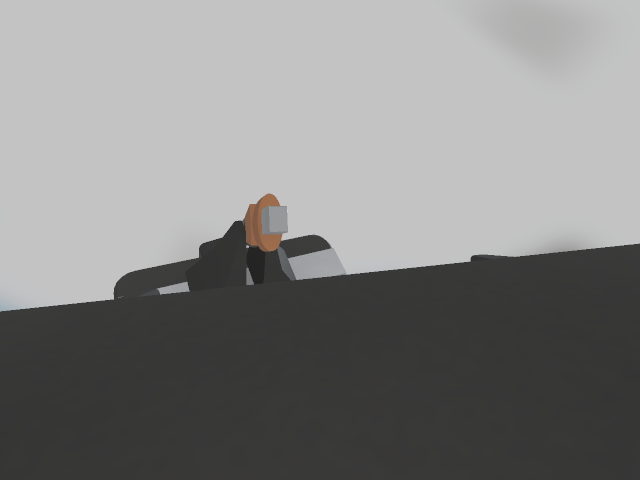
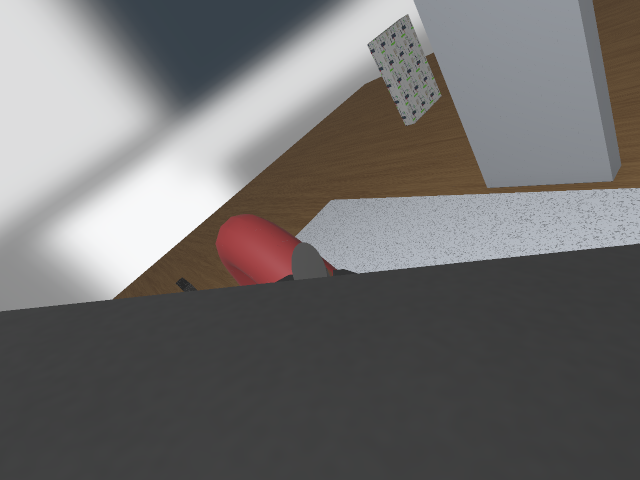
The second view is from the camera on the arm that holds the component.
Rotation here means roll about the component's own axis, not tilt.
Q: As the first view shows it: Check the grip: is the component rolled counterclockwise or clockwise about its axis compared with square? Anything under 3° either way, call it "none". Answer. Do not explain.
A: clockwise

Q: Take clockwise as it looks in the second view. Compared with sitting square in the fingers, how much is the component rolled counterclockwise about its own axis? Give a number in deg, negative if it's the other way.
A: 10

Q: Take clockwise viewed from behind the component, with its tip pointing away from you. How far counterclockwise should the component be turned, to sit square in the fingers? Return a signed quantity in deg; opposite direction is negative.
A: -10

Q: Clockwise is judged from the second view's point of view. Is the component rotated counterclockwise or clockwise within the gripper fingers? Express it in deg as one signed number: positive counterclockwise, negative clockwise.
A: 10
